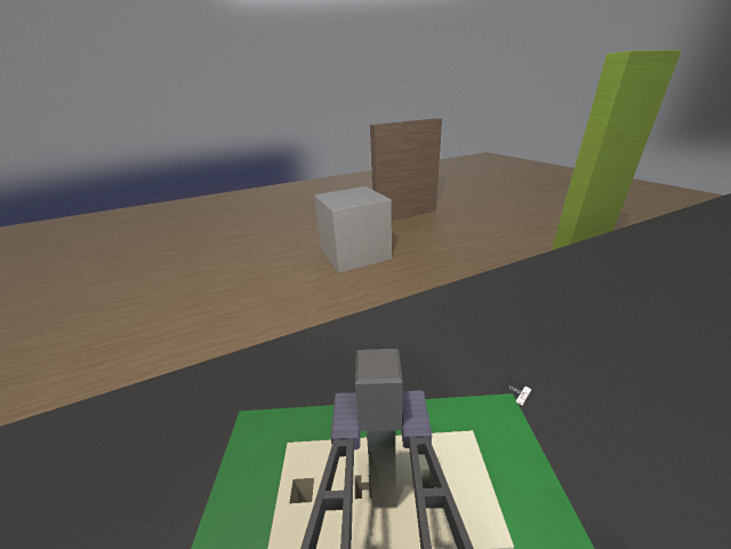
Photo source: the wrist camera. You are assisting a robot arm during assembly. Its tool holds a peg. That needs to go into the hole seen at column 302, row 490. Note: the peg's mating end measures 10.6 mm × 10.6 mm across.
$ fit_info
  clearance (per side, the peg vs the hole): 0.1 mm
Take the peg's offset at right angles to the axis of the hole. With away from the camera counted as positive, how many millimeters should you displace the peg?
13.4 mm
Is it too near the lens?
Yes
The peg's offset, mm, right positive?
37.4 mm
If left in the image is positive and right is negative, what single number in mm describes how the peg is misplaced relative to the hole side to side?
-37.4 mm
